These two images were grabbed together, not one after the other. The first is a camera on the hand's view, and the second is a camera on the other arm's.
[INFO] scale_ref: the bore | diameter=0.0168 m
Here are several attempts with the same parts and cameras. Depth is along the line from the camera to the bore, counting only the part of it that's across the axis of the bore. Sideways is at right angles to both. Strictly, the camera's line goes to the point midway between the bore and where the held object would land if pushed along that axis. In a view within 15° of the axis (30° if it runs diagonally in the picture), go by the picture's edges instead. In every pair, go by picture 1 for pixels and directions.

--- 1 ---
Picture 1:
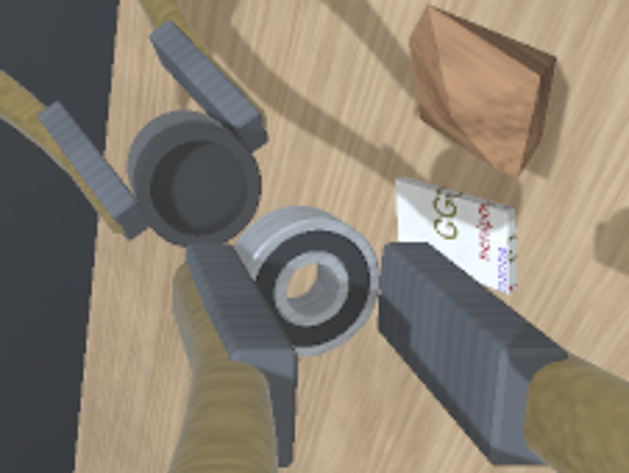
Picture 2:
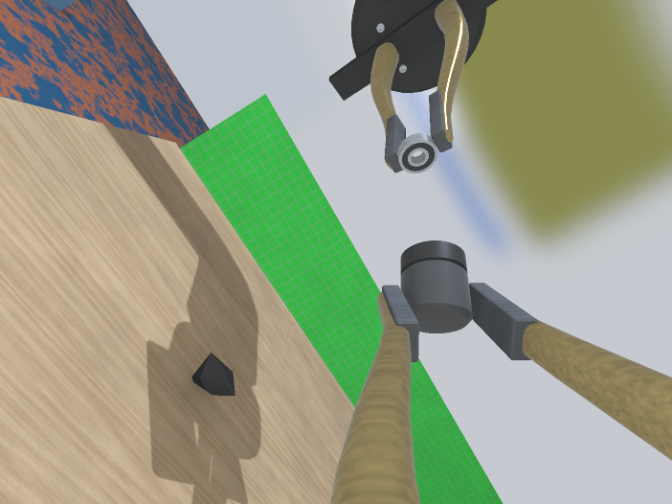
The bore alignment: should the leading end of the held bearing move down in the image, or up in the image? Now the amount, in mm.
Down, 1 mm
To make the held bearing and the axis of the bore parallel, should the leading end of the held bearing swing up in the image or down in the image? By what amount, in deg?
Down, 3 degrees
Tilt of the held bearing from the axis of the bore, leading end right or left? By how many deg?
Left, 10 degrees
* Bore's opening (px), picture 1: [199, 188]

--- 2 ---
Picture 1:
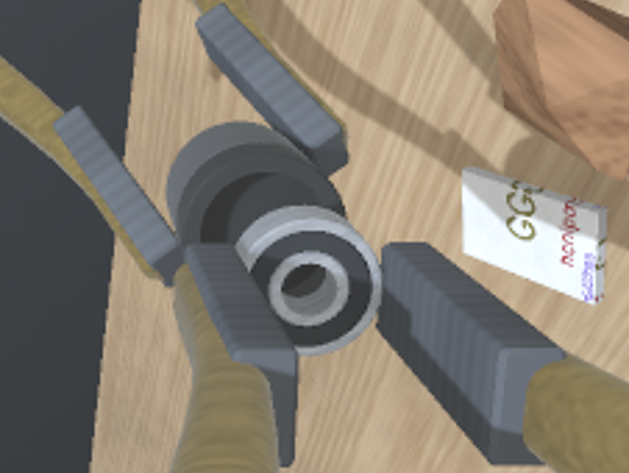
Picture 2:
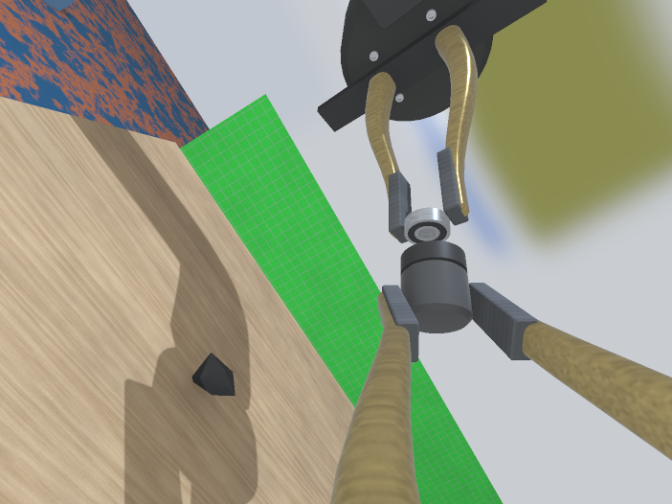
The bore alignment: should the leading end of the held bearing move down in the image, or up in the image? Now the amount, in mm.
Up, 1 mm
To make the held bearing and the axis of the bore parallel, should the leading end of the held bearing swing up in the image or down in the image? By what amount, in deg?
Down, 1 degree
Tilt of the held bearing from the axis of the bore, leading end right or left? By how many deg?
Right, 1 degree
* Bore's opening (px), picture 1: [264, 234]

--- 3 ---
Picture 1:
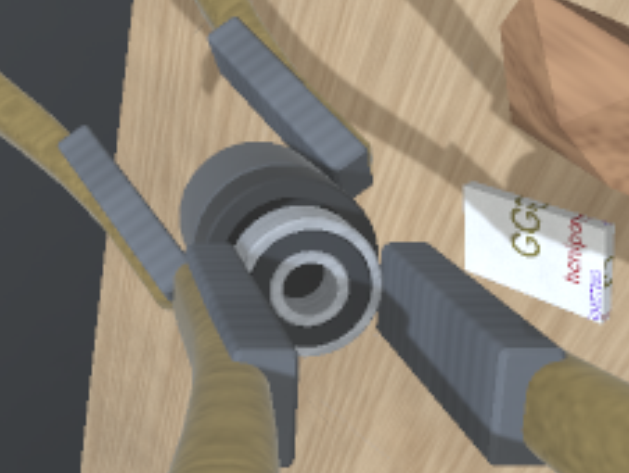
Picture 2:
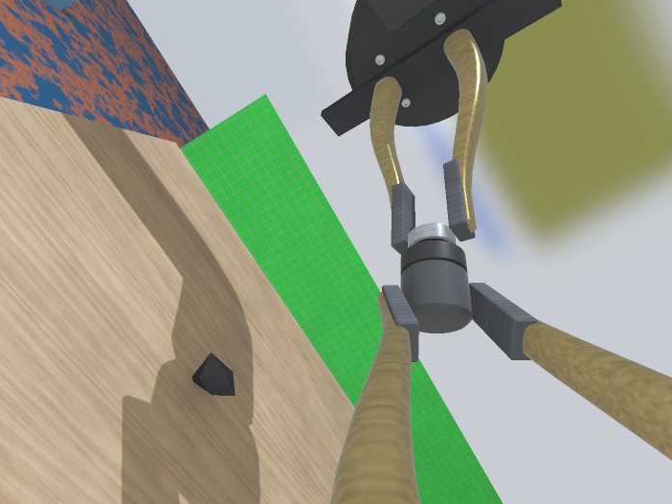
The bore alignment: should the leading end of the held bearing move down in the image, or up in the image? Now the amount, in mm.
0 mm
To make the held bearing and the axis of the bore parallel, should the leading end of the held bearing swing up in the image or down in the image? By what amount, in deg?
0 degrees
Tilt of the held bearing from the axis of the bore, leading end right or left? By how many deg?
0 degrees
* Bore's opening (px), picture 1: [290, 263]

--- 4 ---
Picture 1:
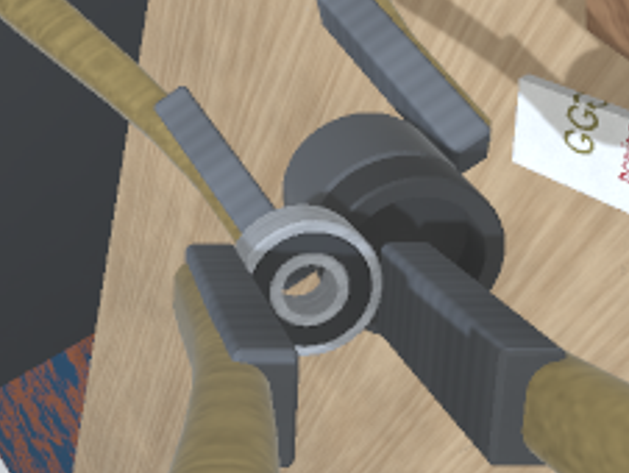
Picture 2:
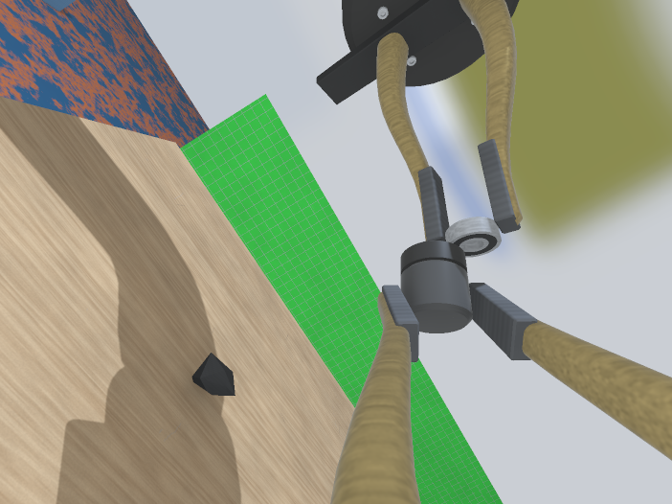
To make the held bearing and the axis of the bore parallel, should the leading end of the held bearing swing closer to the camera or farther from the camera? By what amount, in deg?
Closer, 5 degrees
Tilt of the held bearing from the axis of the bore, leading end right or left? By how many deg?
Left, 4 degrees
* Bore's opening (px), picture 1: [414, 261]

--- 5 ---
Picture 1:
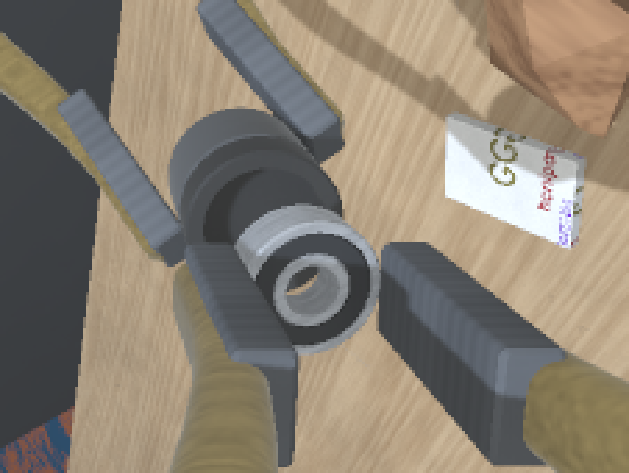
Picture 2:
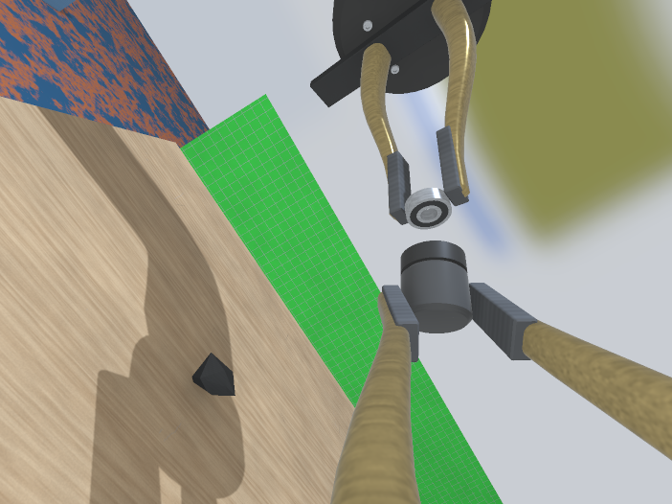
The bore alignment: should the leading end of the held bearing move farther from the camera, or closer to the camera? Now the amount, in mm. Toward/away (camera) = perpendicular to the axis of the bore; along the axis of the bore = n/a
Farther, 2 mm
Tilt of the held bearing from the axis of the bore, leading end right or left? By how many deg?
Left, 7 degrees
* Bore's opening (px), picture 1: [265, 226]

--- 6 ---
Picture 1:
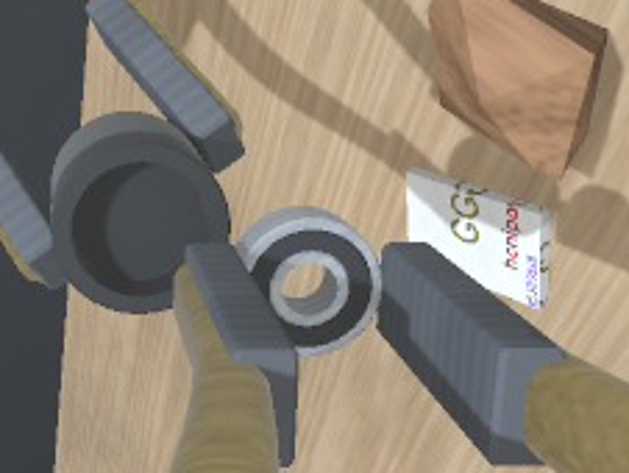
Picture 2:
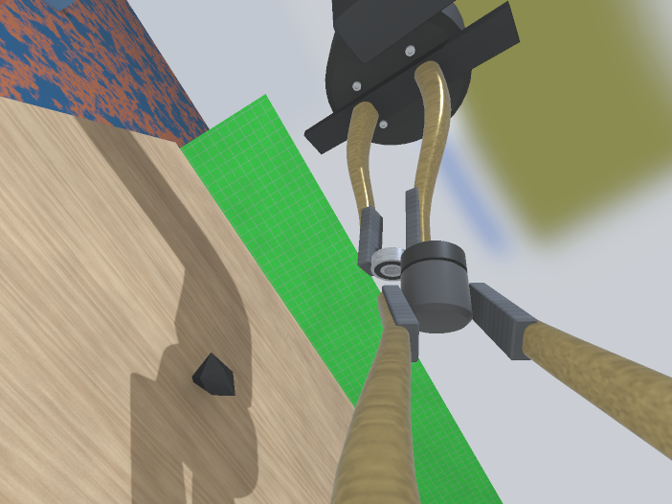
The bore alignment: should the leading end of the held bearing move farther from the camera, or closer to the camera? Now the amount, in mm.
Closer, 13 mm
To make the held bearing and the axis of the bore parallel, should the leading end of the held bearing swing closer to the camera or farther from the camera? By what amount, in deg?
0 degrees
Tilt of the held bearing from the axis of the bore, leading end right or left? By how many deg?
0 degrees
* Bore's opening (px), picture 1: [140, 230]
